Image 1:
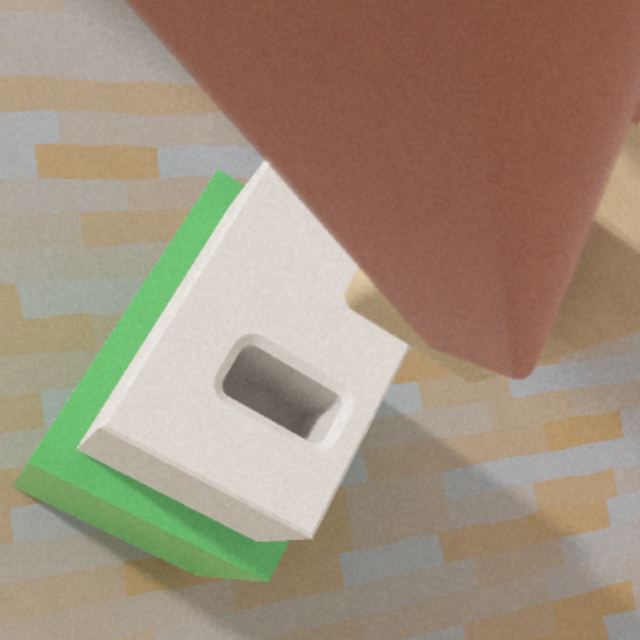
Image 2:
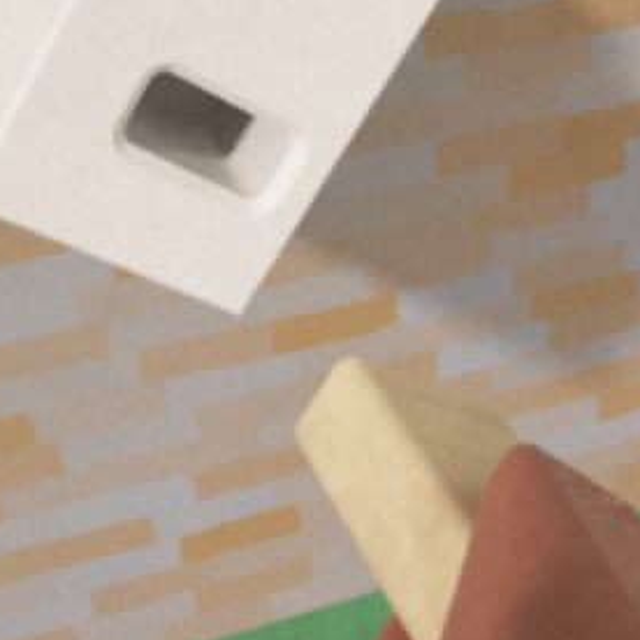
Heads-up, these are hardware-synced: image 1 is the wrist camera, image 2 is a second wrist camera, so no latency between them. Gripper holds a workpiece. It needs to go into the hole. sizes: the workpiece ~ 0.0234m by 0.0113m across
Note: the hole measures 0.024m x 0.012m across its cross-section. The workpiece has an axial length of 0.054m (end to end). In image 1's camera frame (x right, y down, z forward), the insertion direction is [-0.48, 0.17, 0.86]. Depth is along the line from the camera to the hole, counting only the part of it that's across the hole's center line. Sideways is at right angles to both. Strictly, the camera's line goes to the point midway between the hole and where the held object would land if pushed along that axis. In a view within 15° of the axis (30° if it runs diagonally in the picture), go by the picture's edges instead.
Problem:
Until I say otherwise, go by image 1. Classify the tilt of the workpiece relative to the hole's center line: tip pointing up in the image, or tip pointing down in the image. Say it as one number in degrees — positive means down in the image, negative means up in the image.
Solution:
-1.0
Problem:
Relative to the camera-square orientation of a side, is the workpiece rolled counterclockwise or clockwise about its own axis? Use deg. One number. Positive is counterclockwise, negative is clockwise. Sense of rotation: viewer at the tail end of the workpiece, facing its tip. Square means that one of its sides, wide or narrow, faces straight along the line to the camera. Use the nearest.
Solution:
+34.5
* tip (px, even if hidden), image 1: (426, 313)
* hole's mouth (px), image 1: (286, 393)
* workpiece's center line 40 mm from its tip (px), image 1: (578, 240)
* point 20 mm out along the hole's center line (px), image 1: (315, 378)
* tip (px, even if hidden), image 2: (401, 425)
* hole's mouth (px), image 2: (214, 143)
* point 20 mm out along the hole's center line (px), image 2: (255, 205)
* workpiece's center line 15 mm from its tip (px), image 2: (459, 511)
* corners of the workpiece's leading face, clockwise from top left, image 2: (345, 354), (503, 416), (452, 488), (291, 435)
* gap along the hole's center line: 74.4 mm
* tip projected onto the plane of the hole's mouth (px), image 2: (209, 138)
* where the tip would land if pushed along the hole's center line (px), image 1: (282, 389)
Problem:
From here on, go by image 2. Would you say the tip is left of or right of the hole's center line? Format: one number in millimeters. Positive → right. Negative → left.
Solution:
-0.6
